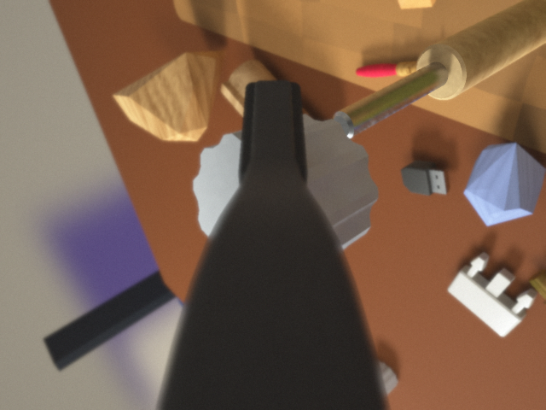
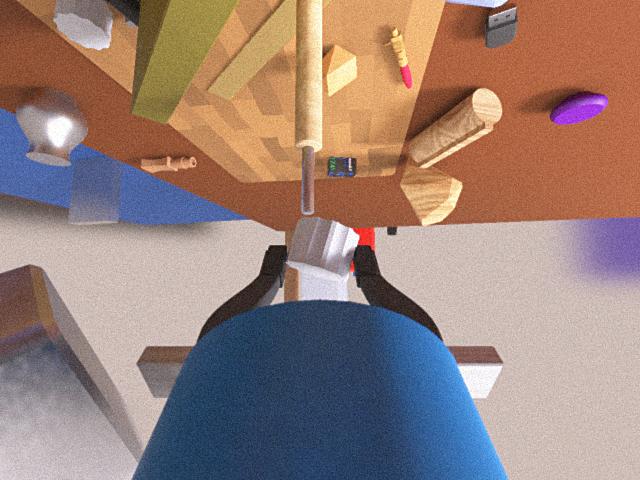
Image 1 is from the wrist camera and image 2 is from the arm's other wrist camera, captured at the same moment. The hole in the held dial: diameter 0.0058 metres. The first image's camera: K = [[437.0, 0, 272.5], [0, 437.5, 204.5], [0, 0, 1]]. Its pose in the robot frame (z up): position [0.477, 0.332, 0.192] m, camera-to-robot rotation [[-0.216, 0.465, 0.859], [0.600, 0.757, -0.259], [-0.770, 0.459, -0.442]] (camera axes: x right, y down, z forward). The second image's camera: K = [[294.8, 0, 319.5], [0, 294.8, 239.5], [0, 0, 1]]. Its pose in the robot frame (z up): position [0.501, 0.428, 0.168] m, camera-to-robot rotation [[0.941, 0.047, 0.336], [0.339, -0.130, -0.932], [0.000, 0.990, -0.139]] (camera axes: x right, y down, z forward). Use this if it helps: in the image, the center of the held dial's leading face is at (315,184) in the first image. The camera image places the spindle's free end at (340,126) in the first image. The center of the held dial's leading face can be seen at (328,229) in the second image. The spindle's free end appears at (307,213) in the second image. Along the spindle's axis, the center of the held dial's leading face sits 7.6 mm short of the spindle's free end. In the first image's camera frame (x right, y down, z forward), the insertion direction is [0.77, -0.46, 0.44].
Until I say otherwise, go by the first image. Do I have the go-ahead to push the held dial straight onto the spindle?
No. Tilt the held dial's back end 5° down in the image and 17° away from the camera, pivoting on its leading end. Move the held dial 7.1 mm up in the image and 5.7 mm toward the camera. Then push it straight on.
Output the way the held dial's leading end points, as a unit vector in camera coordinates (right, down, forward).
[0.66, -0.30, 0.69]
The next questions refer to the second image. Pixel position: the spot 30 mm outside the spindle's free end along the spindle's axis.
(307,282)
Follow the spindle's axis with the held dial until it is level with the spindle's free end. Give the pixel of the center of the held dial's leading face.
(328,212)
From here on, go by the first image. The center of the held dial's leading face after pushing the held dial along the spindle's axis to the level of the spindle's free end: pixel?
(342,167)
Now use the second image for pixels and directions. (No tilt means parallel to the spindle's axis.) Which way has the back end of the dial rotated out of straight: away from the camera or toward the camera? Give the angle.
Toward the camera, 7°
